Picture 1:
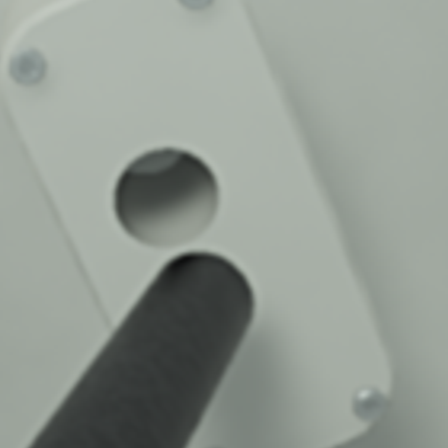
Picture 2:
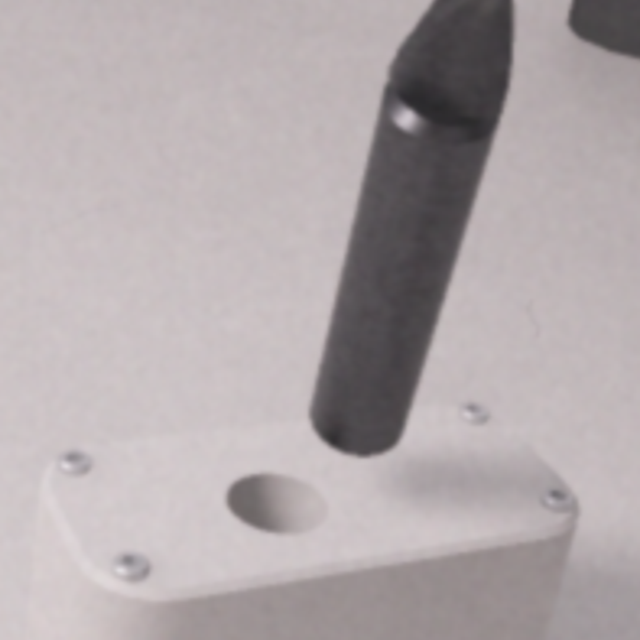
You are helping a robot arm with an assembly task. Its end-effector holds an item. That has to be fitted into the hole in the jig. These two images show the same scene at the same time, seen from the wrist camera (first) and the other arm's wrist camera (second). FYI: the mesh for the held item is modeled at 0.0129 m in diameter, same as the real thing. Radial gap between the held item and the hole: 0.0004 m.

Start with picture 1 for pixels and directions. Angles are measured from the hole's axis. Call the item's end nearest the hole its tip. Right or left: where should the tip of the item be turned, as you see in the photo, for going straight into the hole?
left
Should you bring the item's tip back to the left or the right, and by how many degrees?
The left, 19.6°
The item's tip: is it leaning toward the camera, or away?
away
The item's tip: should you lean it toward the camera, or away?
toward
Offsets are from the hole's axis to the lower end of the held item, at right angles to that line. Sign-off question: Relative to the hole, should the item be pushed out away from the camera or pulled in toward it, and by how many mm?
In toward the camera, 10 mm
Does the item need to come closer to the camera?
Yes.
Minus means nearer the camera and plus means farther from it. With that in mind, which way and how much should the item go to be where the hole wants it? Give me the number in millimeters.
-10 mm
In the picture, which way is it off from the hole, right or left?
right
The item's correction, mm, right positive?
-1 mm
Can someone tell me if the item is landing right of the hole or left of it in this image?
It's landing right of it.
